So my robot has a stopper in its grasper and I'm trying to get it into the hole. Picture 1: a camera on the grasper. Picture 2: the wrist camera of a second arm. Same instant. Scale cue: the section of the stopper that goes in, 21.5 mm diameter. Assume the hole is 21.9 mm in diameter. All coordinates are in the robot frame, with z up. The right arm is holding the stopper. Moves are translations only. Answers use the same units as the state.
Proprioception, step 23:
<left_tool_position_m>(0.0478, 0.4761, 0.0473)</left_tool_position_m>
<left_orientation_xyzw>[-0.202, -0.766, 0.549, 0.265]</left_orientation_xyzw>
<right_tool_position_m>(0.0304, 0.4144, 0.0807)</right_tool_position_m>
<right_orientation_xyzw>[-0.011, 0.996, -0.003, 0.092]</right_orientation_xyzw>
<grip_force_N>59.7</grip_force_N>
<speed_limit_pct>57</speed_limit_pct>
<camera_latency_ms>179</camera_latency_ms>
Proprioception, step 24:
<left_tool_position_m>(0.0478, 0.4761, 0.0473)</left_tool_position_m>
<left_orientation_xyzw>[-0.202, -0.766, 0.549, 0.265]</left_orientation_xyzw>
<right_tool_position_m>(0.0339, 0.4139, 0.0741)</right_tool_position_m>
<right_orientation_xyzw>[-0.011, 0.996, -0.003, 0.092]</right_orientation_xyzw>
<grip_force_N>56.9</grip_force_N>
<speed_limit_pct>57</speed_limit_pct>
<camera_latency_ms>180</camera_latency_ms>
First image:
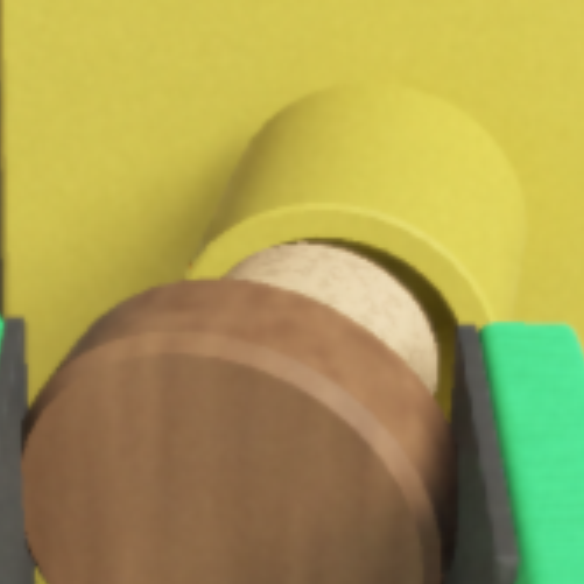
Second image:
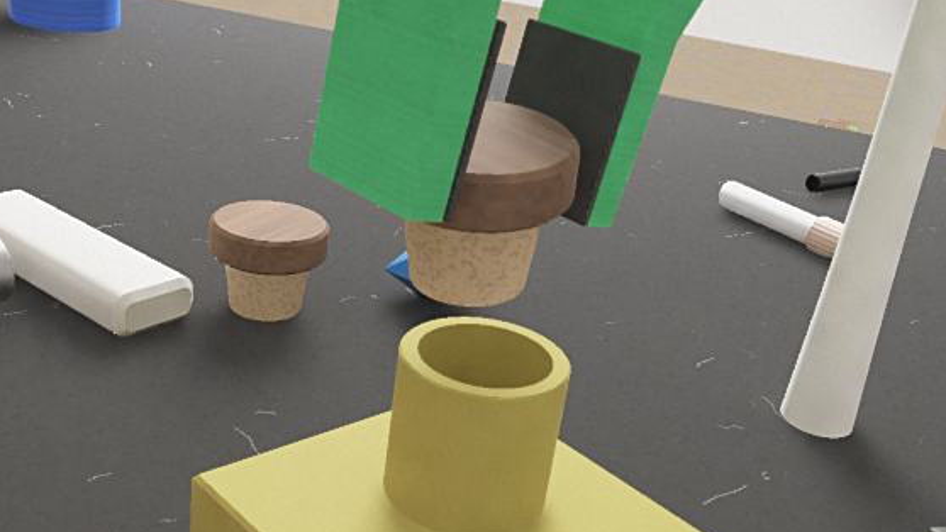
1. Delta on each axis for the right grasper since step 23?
(0.0035, -0.0005, -0.0066)

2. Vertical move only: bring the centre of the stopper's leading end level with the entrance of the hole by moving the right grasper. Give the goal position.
(0.0339, 0.4139, 0.0633)

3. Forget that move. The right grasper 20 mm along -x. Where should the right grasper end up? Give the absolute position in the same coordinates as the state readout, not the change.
(0.0139, 0.4139, 0.0741)

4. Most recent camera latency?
180 ms
